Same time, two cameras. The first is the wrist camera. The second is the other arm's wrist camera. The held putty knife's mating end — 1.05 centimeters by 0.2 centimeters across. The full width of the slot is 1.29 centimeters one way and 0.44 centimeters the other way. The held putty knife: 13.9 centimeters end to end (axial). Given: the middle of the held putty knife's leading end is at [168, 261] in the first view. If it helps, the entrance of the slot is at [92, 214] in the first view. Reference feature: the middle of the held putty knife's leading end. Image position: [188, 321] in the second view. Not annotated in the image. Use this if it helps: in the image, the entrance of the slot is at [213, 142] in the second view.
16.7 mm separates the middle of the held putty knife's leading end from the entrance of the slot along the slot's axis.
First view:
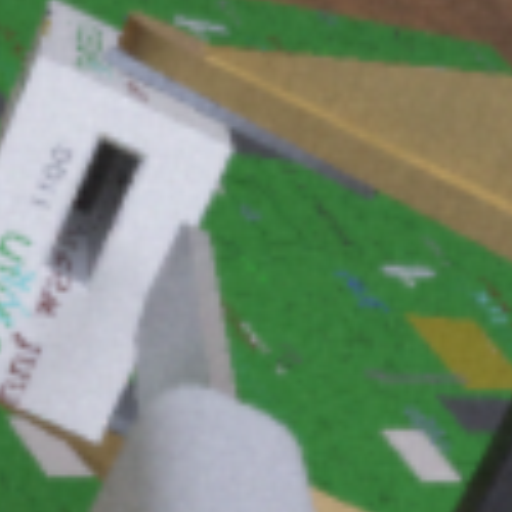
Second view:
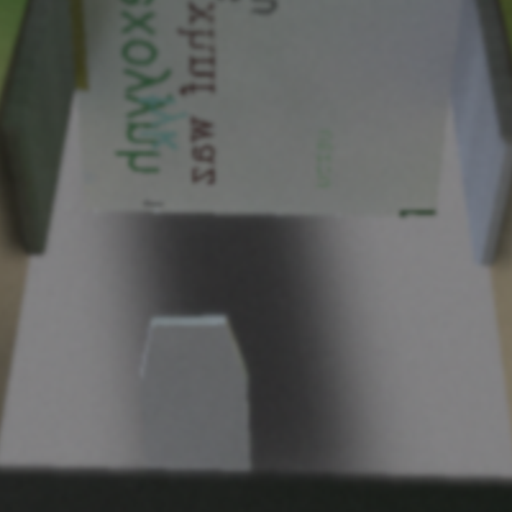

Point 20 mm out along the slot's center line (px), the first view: [90, 260]
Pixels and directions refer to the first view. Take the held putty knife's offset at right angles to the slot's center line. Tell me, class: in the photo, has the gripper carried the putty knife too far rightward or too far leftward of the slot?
It has carried it too far rightward.
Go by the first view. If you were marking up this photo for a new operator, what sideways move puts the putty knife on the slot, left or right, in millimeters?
Left, 6.7 mm
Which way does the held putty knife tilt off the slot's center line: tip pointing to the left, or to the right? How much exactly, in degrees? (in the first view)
0 degrees
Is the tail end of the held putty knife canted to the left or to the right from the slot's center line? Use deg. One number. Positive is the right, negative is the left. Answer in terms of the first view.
0
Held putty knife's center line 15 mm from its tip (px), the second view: [196, 426]
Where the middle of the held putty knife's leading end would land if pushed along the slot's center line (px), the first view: [165, 222]
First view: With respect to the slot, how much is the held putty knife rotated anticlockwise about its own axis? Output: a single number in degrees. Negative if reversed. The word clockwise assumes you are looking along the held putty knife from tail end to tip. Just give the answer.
-1
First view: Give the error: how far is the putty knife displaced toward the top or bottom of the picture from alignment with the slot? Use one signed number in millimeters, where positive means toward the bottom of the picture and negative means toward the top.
+0.8 mm
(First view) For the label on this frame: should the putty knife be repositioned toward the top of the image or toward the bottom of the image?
Top
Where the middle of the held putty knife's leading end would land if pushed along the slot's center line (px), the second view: [186, 190]
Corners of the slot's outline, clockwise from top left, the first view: [99, 138], [142, 159], [86, 287], [43, 267]
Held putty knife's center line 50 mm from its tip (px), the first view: [188, 451]
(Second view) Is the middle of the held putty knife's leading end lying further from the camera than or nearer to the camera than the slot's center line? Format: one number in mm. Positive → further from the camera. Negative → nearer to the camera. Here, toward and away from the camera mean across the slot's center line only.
-6.3
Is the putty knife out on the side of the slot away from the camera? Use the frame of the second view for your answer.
No
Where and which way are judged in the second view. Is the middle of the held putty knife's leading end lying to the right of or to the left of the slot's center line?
Left
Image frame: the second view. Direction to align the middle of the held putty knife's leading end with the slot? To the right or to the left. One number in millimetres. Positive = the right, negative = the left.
+2.6
